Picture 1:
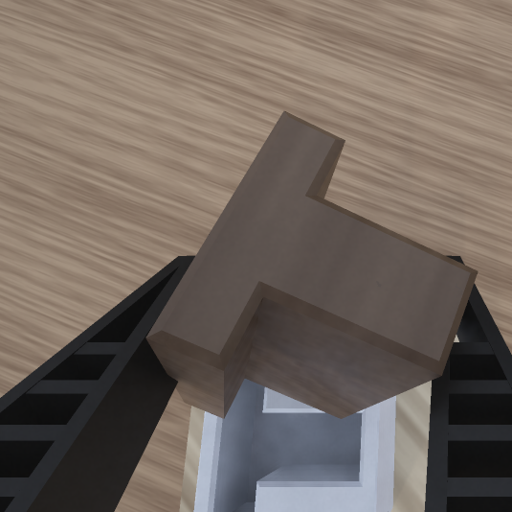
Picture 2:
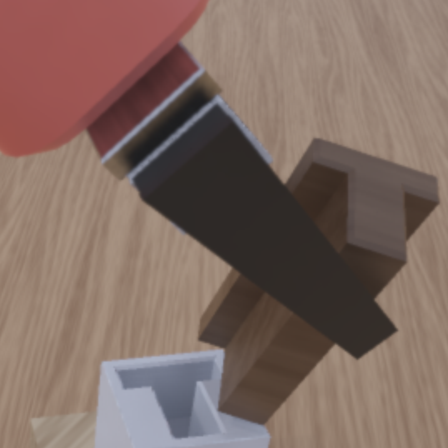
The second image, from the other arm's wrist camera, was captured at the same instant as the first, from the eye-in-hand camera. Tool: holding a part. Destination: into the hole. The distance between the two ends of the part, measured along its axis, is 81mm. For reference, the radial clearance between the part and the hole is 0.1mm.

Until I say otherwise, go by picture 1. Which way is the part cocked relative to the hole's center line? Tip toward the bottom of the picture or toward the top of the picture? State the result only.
down
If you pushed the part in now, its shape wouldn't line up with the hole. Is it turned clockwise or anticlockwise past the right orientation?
It's turned clockwise past it.
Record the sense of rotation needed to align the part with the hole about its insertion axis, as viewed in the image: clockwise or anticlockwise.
anticlockwise
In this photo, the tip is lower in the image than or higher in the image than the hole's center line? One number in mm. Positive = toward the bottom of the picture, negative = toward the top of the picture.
-19
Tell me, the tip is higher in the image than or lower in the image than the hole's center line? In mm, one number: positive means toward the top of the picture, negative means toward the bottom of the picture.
19
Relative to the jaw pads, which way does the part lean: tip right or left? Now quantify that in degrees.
left, 19°
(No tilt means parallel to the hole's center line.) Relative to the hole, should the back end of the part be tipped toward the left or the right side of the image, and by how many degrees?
Toward the left side, 19 degrees
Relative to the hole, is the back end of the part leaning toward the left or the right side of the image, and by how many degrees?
Toward the right side, 19 degrees
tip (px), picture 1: (289, 361)
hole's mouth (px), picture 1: (289, 447)
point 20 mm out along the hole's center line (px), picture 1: (263, 460)
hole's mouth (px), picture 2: (181, 396)
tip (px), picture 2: (243, 376)
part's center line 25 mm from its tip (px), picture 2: (277, 331)
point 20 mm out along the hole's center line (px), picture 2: (189, 346)
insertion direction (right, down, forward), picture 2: [-0.01, 0.79, 0.61]
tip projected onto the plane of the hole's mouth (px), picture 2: (240, 390)
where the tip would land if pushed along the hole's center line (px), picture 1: (294, 361)
